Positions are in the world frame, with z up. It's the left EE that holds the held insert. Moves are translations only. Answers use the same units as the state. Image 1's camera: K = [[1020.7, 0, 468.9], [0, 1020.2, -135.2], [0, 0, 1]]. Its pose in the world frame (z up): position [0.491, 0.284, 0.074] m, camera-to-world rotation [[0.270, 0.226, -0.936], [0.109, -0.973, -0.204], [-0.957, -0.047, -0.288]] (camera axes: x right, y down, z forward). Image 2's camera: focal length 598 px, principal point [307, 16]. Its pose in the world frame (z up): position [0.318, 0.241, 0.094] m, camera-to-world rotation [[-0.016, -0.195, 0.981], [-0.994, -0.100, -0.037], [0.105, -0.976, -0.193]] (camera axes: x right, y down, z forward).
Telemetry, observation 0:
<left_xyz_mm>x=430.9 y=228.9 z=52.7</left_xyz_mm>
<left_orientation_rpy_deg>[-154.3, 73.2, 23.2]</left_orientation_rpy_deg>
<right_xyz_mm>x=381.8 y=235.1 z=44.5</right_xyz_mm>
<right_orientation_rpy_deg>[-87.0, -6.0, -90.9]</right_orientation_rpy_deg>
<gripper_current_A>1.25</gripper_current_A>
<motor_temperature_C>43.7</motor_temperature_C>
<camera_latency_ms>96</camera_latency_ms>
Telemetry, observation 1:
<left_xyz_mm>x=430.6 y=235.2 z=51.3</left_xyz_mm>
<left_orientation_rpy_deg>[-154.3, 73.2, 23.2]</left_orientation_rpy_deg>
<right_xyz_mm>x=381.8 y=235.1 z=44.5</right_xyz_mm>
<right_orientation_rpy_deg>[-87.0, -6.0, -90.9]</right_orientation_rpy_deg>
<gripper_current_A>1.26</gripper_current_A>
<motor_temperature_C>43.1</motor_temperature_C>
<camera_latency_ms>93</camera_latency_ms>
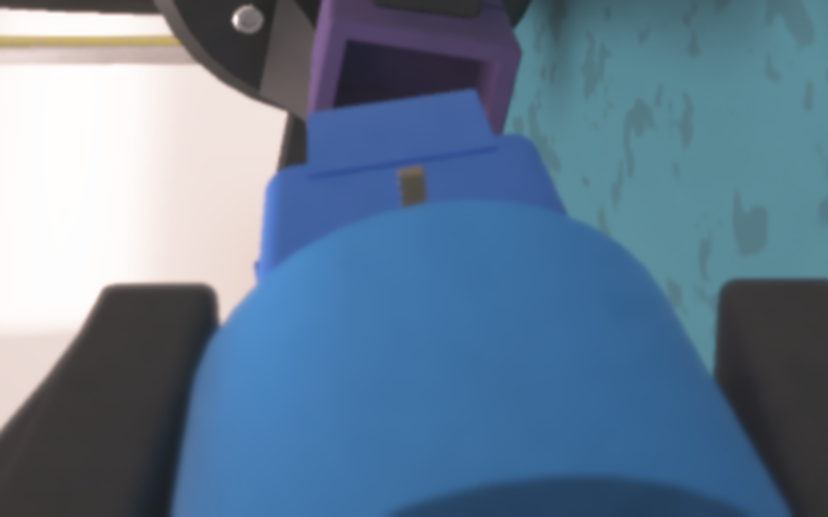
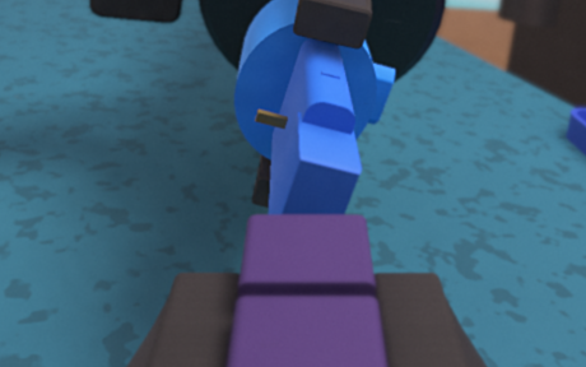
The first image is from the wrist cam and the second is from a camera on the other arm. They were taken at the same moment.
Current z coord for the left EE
51.3 mm
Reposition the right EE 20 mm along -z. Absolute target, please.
x=381.8 y=235.1 z=24.5
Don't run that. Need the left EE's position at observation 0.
x=430.9 y=228.9 z=52.7
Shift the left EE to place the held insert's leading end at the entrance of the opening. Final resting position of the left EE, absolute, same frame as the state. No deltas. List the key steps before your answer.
Now at x=430.6 y=235.2 z=51.3
Move by x=-10.1 y=0.6 z=-4.3
x: 430.6 - 10.1 = 420.5
y: 235.2 + 0.6 = 235.8
z: 51.3 - 4.3 = 47.0
So: x=420.5 y=235.8 z=47.0
